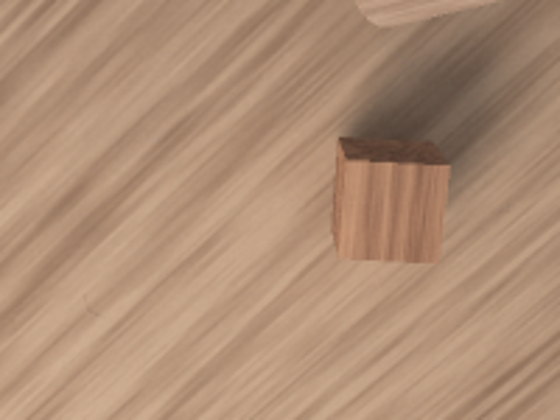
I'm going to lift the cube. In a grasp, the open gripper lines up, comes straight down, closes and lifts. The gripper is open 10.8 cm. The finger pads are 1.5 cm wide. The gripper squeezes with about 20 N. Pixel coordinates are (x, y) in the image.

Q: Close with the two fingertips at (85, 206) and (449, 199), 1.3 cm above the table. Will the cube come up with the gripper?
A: Yes.
